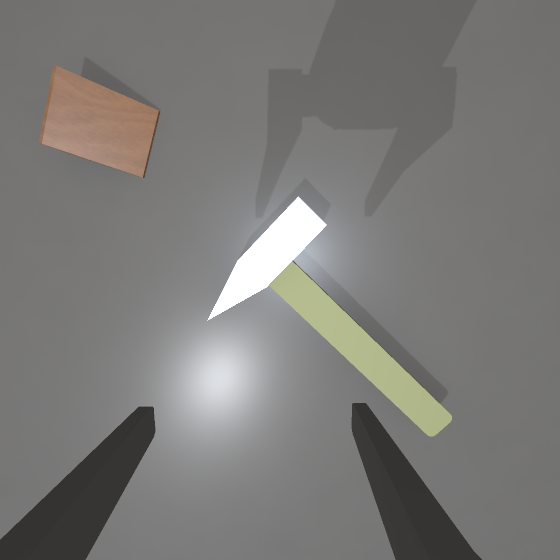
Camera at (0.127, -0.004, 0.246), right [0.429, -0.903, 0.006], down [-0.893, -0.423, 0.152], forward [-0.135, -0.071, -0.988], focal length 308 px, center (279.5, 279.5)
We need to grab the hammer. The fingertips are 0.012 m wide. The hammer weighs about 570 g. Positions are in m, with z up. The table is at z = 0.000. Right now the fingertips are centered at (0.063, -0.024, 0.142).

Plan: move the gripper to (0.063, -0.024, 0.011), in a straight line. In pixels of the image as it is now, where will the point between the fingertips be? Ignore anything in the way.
(266, 318)

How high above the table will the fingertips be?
0.011 m

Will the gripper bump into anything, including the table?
Yes
